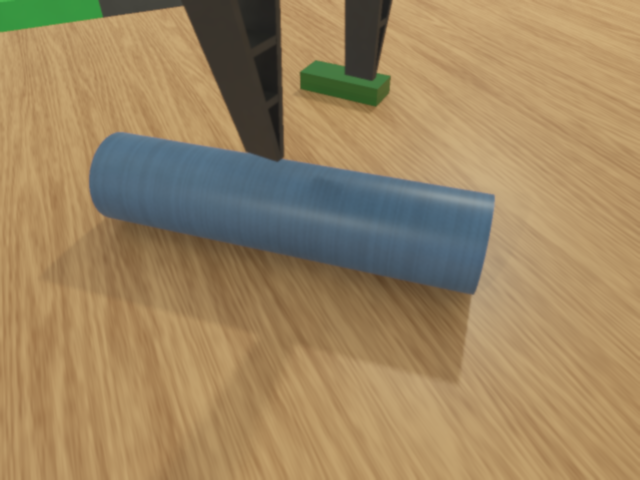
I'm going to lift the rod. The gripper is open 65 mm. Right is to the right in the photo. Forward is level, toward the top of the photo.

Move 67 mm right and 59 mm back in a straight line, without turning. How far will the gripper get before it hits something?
All the way
